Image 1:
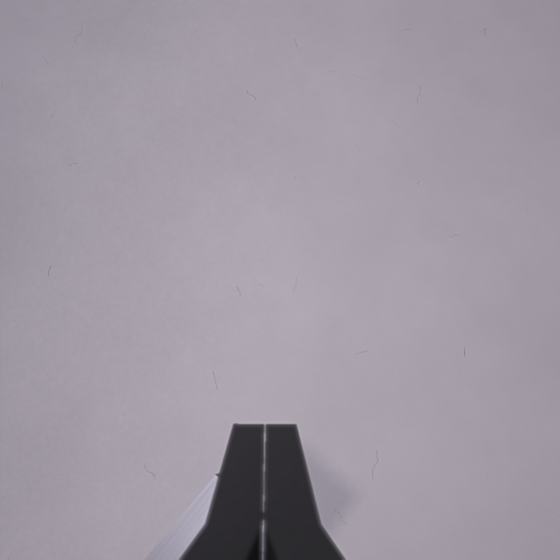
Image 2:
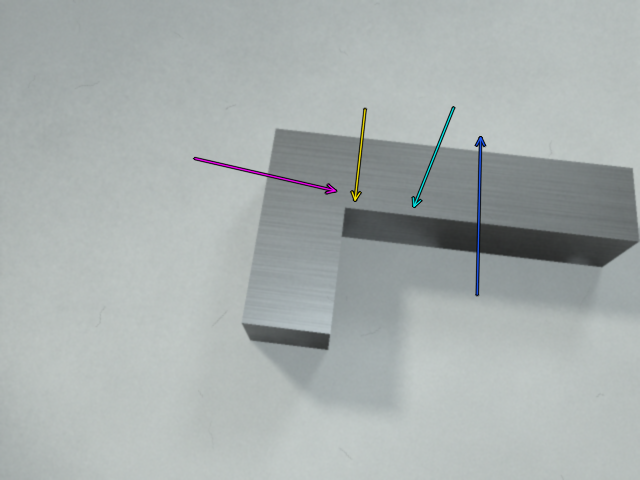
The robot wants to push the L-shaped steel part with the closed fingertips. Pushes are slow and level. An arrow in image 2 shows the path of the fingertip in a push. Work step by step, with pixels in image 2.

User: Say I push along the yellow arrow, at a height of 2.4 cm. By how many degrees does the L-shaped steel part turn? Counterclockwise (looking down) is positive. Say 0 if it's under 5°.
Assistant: Center of mass: (406, 218)
Path: (365, 109) to (355, 200)
Looking along the push, its line passes 2.1 cm right of the center of mass.
Pushing on the right turns it counterclockwise.
Answer: 26
